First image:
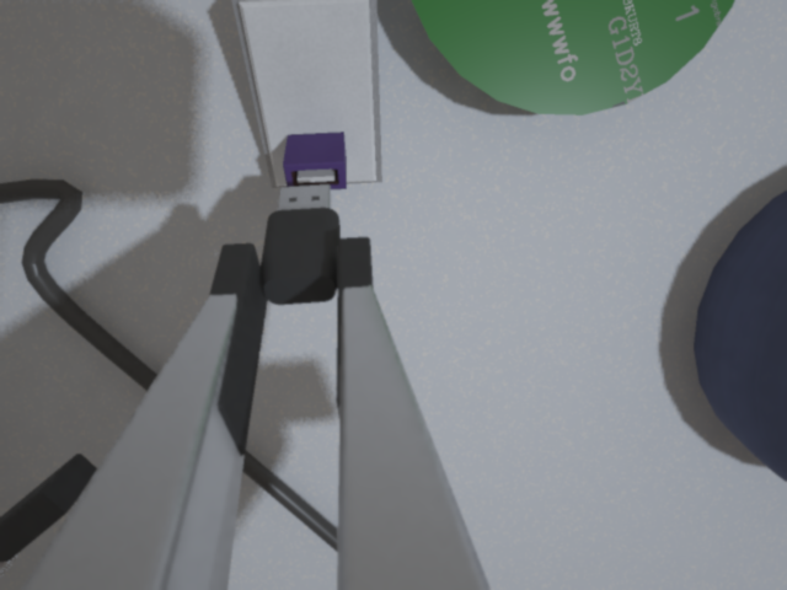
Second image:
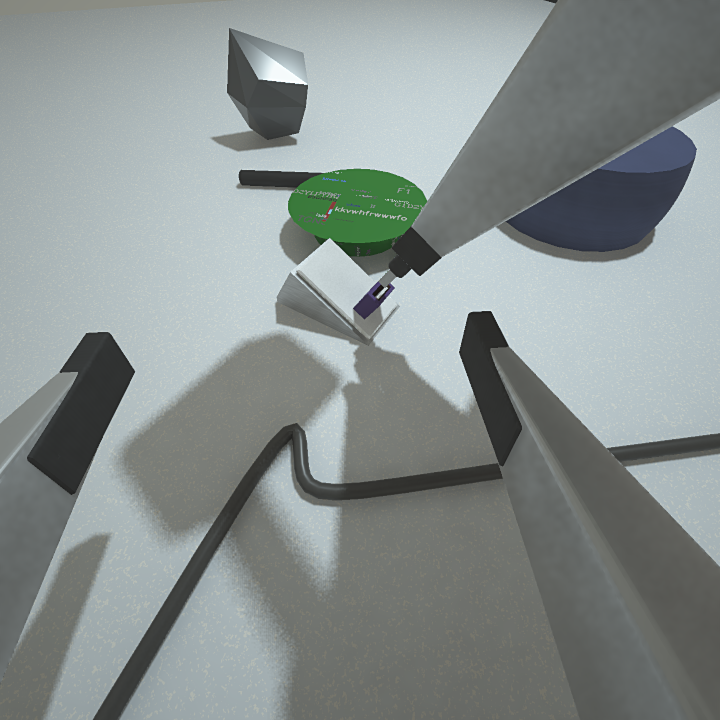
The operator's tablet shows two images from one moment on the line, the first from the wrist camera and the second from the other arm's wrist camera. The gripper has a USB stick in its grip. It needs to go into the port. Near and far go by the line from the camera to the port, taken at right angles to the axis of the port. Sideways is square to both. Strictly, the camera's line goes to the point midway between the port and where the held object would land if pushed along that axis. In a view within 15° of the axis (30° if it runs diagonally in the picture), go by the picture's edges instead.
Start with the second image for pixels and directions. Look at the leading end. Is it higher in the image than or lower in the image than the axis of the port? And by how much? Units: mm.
higher, 2.4 mm
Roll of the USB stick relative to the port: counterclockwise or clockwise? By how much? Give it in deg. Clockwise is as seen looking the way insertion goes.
0°
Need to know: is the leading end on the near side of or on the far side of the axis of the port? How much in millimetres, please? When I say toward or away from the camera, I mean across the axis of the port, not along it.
near side, 1.6 mm
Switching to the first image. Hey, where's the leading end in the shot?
[306, 193]
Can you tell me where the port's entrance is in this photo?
[315, 178]
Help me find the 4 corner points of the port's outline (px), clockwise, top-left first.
[290, 171], [337, 168], [339, 184], [293, 187]
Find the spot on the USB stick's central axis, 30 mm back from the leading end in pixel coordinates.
[301, 276]
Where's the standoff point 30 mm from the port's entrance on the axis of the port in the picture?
[310, 251]
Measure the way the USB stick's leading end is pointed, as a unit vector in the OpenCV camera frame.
[-0.08, -0.70, 0.71]
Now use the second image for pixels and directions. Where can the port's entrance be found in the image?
[381, 290]
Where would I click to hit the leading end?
[387, 277]
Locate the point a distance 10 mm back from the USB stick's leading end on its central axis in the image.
[398, 266]
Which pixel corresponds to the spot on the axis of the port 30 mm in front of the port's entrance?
[415, 257]
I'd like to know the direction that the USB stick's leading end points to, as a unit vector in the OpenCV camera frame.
[-0.44, 0.33, 0.84]
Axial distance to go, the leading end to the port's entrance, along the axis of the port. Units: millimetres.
10.7 mm
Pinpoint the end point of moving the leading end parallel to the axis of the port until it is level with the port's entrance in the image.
[376, 288]
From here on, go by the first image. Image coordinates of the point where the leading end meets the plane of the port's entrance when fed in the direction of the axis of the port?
[308, 170]
